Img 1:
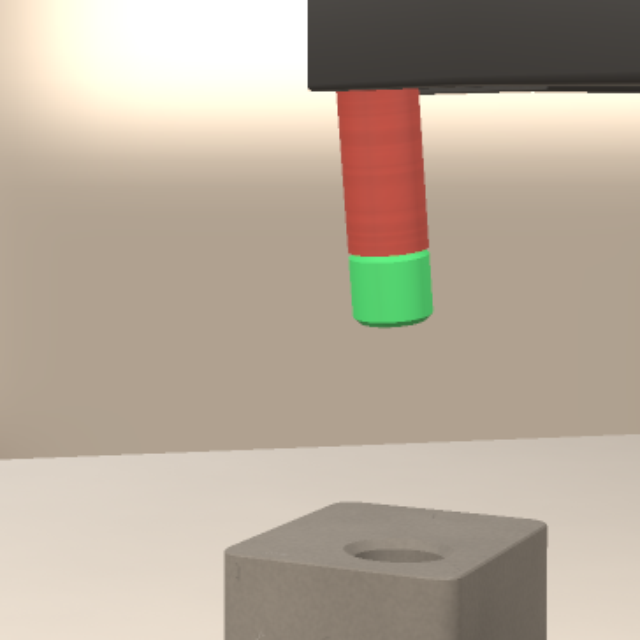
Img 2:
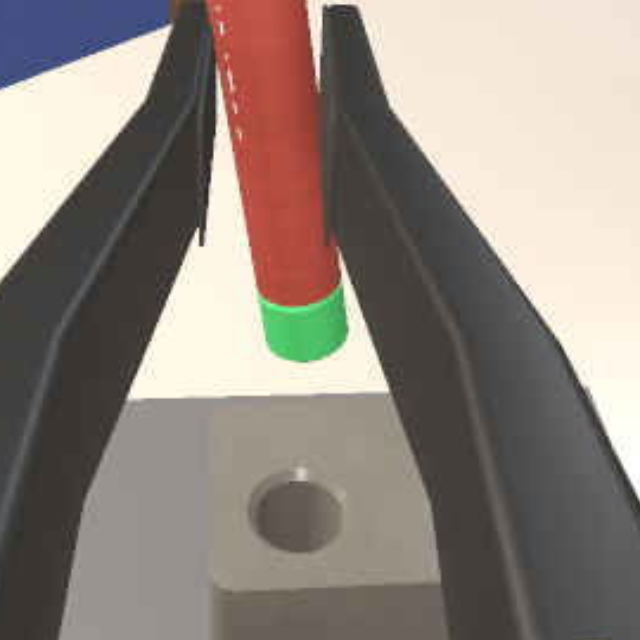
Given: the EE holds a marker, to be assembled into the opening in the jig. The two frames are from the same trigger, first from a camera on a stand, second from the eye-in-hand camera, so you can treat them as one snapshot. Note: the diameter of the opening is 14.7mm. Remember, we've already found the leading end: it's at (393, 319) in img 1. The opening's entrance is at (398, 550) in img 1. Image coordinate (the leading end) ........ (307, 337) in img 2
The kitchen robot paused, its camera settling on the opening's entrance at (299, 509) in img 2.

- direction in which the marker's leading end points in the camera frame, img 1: [0.09, 0.98, 0.18]
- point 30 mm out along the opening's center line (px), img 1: (399, 361)
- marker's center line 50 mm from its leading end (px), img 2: (263, 43)
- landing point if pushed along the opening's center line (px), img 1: (392, 549)
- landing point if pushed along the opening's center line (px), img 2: (299, 504)
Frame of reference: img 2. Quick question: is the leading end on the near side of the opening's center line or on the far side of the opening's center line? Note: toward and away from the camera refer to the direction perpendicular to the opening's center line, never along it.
far side
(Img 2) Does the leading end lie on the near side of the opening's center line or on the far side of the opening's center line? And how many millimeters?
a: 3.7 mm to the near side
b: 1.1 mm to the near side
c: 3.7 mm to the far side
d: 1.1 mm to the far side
d
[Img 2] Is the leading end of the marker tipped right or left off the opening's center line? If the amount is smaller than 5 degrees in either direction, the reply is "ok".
right
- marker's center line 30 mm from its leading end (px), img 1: (380, 130)
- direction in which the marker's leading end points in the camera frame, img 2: [0.12, 0.87, 0.48]
